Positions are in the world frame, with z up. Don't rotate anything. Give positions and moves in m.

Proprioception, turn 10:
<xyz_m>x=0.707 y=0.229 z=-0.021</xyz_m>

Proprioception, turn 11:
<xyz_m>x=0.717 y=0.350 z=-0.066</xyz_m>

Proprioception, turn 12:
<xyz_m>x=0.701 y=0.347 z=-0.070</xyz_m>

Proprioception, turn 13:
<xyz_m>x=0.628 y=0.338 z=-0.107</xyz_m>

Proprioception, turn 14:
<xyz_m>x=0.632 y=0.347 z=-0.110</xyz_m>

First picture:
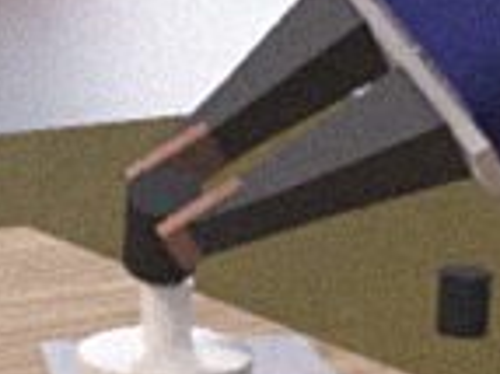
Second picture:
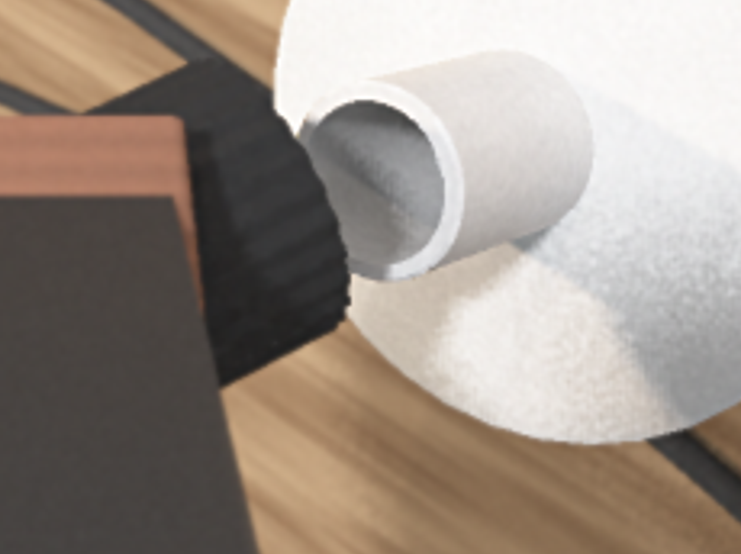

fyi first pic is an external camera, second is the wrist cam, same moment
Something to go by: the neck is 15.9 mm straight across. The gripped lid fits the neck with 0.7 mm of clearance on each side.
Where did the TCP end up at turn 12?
x=0.701 y=0.347 z=-0.070
